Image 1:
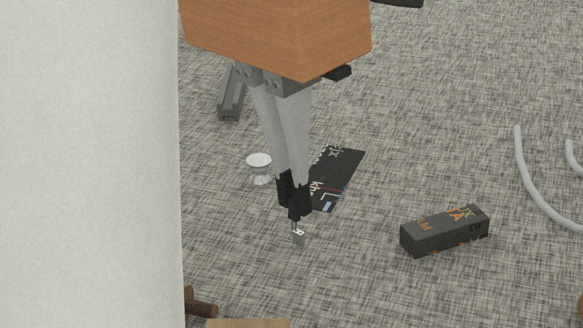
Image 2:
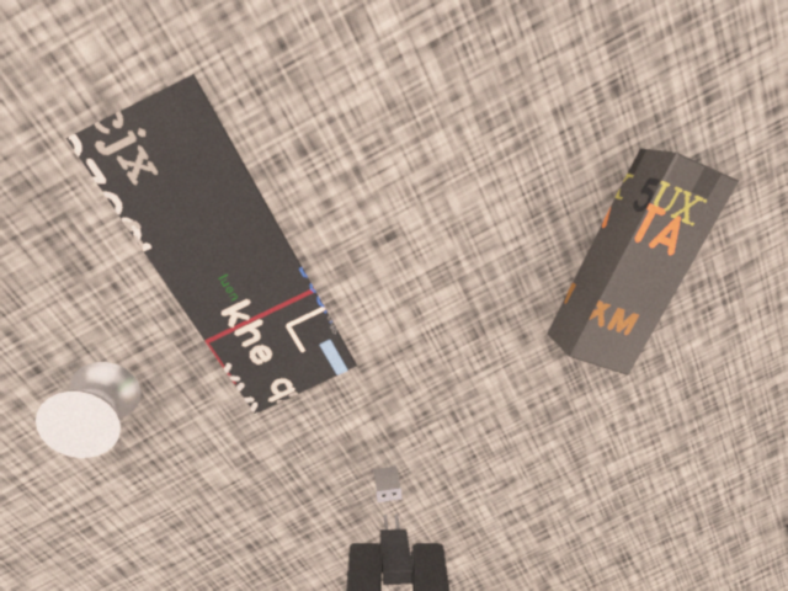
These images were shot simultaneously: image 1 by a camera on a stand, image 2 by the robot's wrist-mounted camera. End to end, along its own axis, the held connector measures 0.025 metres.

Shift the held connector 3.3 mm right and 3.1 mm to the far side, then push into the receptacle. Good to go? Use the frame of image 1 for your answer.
No. Swing the held connector's tail end 3.0 deg left and 5.8 deg to the near side, pivoting on its tip. Roll it 5.7 deg counterclockwise, as seen from its tail end. Then make that move, and guide it straight in.
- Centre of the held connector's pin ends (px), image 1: (293, 230)
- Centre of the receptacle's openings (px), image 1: (298, 231)
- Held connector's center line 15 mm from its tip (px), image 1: (294, 211)
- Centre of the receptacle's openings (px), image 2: (389, 495)
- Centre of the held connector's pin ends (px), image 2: (390, 515)
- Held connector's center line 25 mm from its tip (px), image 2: (398, 578)
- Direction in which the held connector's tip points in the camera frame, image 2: [-0.08, -0.24, 0.97]
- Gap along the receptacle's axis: 4.0 mm
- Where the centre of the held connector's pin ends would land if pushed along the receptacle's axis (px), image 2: (389, 506)
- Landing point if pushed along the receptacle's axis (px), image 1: (294, 234)
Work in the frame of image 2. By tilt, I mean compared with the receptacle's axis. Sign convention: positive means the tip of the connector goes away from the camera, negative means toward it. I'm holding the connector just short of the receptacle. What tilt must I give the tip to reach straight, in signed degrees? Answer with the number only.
-6.3
